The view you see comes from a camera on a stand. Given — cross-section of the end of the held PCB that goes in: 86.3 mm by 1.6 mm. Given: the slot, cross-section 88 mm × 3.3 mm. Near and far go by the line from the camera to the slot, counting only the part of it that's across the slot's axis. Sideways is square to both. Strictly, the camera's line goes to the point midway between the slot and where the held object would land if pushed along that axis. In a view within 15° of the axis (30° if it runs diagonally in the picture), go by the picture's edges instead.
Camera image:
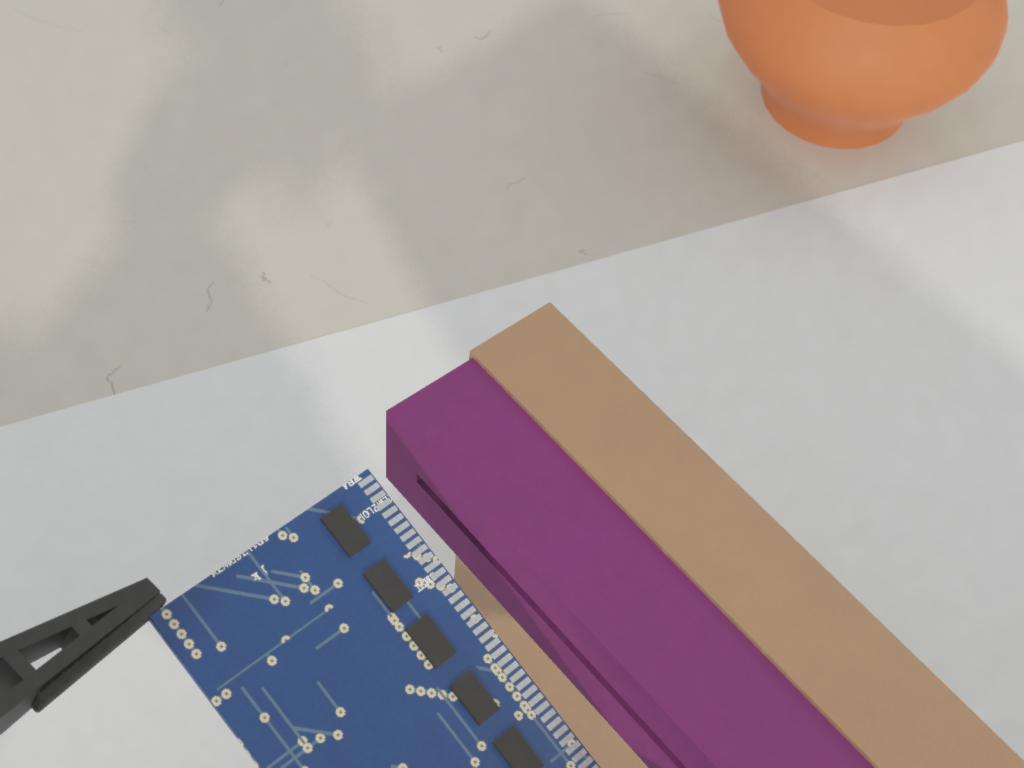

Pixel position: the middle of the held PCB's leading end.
(496, 636)
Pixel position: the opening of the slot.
(544, 617)
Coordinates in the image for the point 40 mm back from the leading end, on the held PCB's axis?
(347, 753)
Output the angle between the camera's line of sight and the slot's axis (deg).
69°
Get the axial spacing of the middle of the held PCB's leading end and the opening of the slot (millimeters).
13.3 mm
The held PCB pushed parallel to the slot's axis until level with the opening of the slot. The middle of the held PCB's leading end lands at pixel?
(546, 601)
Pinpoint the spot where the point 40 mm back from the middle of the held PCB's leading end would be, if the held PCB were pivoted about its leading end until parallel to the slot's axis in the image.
(336, 748)
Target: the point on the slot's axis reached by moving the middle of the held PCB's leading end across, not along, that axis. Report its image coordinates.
(495, 652)
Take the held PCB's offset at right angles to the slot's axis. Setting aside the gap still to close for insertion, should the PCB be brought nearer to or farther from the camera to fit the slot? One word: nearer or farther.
farther
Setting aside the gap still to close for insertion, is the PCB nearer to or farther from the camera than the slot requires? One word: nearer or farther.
nearer
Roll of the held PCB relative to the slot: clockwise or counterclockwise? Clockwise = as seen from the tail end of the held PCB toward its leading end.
clockwise
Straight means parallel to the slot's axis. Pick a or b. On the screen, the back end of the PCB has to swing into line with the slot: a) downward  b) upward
b
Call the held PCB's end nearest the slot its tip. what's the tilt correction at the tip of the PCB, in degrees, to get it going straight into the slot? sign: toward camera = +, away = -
+7°
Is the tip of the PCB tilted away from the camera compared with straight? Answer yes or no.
yes
